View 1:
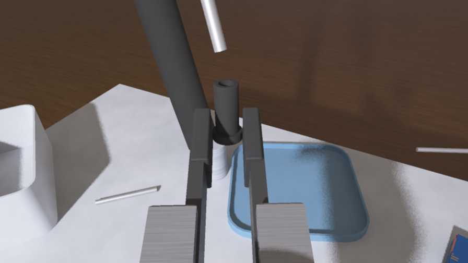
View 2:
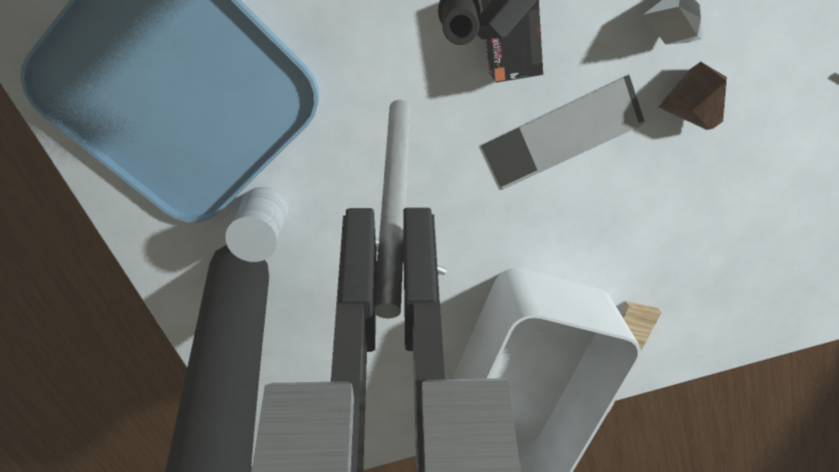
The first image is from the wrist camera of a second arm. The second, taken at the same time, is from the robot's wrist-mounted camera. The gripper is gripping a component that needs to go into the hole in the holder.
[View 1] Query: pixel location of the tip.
[220, 50]
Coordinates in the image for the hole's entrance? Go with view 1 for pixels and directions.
[226, 83]
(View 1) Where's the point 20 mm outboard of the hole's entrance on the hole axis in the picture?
[224, 36]
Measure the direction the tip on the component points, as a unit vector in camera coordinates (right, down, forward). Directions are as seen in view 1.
[0.25, 0.92, 0.29]
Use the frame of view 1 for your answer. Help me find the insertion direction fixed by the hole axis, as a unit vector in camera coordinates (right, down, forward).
[0.02, 0.86, 0.51]
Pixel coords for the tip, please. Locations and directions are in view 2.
[399, 108]
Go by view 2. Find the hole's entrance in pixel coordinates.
[460, 26]
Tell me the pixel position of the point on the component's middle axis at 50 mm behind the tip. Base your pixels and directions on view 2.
[392, 228]
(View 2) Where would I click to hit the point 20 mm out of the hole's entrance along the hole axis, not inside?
[462, 42]
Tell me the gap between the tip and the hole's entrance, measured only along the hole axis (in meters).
0.005 m
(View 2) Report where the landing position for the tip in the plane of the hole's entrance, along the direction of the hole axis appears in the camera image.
[400, 102]
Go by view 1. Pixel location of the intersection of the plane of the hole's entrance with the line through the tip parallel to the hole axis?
[221, 60]
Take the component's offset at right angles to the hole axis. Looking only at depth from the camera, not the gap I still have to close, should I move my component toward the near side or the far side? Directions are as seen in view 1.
Toward the near side.
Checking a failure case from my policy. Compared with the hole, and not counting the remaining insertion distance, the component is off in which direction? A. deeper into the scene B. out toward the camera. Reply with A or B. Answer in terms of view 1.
A
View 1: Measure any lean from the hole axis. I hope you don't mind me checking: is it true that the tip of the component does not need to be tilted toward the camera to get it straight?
Yes
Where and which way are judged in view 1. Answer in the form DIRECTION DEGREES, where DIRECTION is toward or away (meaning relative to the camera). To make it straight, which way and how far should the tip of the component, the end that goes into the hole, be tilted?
away 13.8
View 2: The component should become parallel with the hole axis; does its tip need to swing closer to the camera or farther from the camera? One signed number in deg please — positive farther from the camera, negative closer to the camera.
18.8
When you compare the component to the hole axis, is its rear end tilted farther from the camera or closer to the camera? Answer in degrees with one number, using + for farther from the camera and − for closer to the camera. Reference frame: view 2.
18.8
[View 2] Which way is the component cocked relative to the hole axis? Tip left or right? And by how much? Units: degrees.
Left, 1.9 degrees
